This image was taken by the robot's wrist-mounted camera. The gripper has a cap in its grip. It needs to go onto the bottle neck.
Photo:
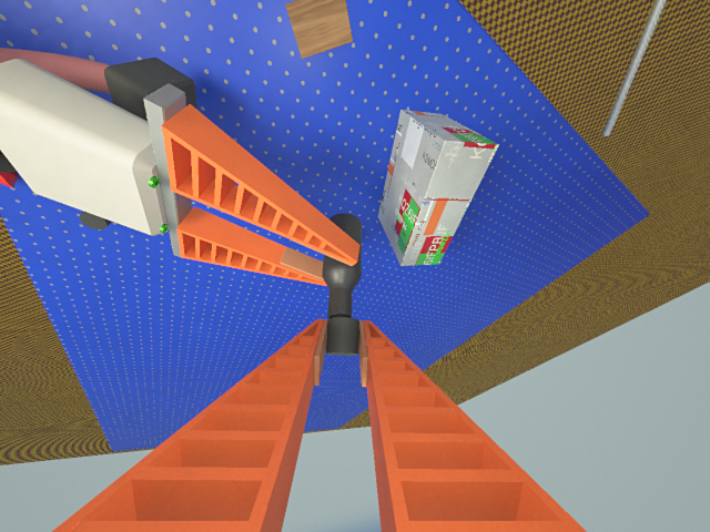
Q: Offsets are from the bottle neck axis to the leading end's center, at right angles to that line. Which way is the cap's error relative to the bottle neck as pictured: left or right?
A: Right
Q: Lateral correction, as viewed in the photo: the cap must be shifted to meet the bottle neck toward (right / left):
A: Left
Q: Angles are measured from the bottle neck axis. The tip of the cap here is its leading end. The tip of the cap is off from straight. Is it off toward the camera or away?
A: toward
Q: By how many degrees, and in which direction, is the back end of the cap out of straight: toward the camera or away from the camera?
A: 6.5°, away from the camera
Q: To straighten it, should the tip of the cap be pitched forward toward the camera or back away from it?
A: The tip should be pitched back away from the camera.
